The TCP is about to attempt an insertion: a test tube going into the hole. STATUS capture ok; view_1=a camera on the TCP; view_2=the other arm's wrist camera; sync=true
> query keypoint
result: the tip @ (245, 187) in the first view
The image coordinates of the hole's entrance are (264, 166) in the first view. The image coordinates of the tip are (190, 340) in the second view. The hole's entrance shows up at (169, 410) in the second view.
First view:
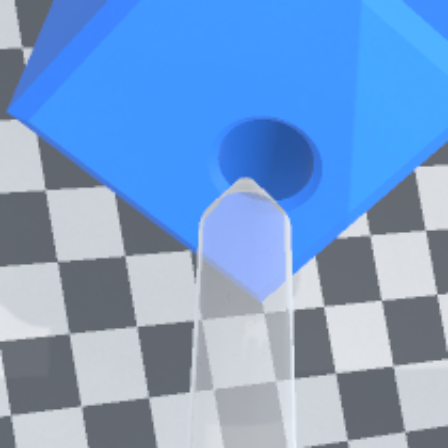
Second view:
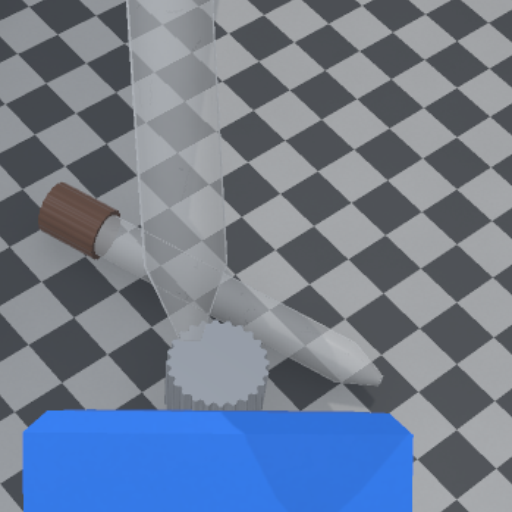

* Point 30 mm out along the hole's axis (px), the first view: (234, 321)
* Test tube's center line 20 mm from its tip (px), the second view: (180, 172)
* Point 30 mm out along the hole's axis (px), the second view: (169, 163)
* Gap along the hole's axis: 8.5 mm
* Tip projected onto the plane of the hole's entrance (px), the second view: (190, 410)
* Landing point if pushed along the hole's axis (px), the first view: (254, 147)

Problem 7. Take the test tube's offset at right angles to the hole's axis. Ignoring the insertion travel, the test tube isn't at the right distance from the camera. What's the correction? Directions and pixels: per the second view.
Move it farther from the camera.

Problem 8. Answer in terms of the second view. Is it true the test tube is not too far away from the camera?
Yes

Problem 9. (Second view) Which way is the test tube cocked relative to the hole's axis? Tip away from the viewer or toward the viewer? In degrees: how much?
Away, 5.1 deg

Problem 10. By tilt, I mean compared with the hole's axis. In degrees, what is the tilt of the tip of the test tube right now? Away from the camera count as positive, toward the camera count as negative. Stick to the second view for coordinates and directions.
+5.1°

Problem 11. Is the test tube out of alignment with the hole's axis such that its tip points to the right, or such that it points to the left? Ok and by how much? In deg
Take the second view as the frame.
Right, 3.7 deg

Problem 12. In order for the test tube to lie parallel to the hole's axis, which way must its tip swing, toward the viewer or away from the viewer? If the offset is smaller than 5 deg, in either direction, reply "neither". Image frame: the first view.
neither
